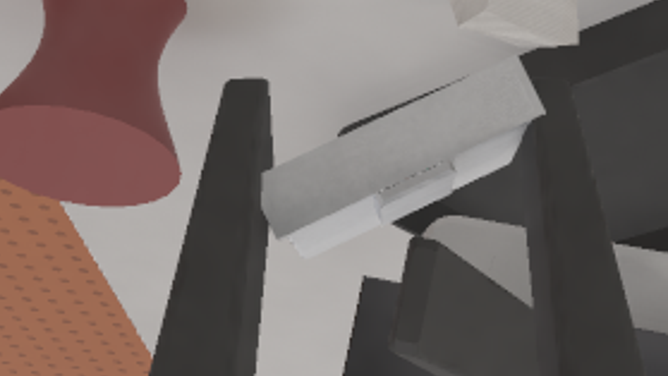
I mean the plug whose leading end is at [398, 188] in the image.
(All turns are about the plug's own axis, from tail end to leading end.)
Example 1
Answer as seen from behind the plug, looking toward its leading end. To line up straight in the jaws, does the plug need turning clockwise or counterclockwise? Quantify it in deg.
25.4 deg clockwise
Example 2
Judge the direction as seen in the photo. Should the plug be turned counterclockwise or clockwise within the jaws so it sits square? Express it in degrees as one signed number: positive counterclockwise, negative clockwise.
-25.4
